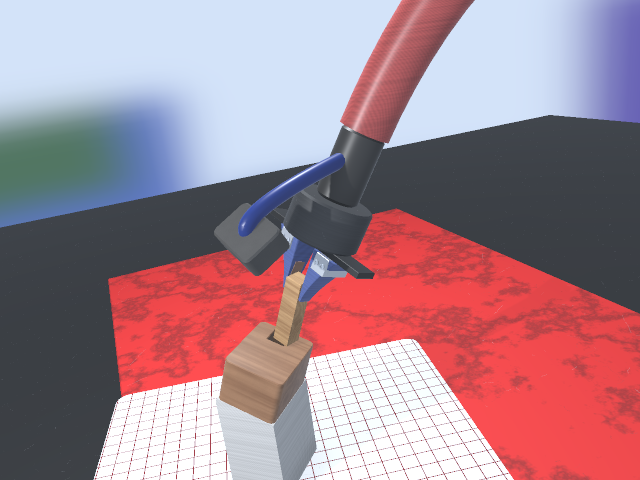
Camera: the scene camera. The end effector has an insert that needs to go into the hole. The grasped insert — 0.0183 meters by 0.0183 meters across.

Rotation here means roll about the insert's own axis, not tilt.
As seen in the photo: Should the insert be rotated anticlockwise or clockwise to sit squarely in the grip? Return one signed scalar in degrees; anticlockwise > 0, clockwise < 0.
-12

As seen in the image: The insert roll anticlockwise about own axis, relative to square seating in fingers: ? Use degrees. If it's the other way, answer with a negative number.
12

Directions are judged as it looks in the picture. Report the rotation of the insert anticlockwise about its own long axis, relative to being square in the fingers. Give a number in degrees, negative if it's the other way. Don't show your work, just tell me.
12
